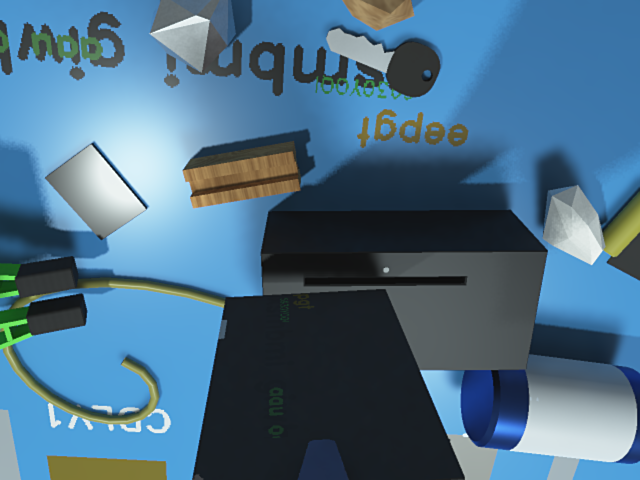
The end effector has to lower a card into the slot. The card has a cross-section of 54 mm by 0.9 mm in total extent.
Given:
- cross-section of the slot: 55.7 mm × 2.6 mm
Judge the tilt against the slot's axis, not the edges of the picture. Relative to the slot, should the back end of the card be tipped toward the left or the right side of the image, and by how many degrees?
Toward the left side, 4 degrees
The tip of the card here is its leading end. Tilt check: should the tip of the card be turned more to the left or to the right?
right
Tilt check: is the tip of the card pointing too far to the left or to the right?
left
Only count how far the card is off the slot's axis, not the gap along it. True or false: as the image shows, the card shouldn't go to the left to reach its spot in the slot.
True
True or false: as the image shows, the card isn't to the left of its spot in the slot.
False
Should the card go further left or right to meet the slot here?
right
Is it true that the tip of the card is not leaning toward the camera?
Yes
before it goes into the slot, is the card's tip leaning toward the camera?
no
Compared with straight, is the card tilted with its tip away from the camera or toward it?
It's tilted with its tip away from the camera.
